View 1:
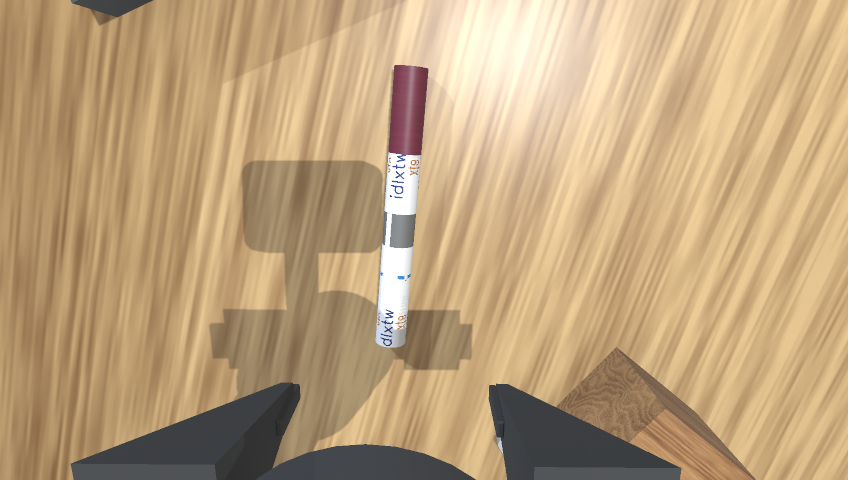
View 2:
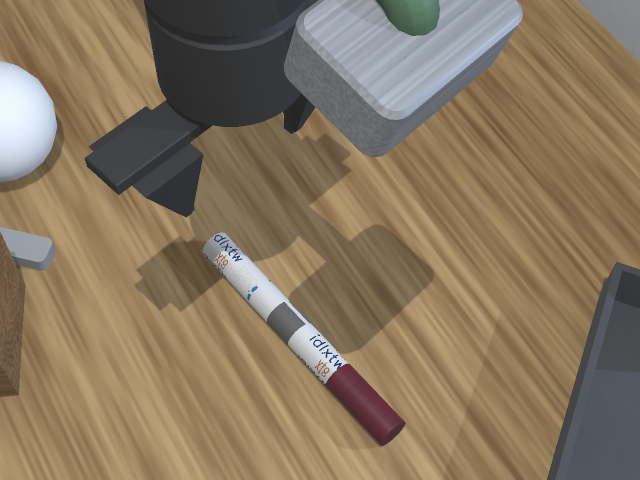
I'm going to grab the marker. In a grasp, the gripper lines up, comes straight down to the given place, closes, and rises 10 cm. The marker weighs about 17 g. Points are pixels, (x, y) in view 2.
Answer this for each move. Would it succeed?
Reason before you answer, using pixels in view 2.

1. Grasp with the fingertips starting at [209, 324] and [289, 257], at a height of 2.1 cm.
Way in: clear.
Between the pads: nothing. They close 0.5 cm short of it.
Answer: No.
